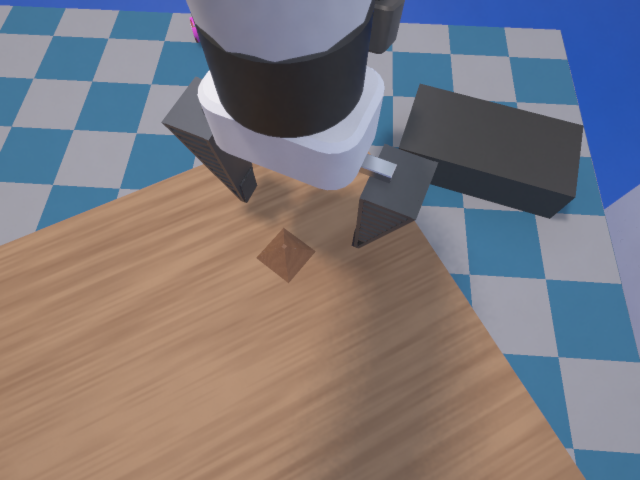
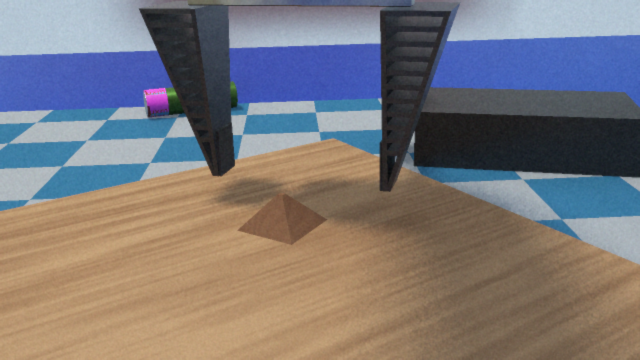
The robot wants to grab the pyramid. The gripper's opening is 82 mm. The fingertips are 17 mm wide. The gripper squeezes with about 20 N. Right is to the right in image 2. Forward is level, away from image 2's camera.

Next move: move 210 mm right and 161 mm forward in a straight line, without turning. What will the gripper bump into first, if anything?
The plastic block
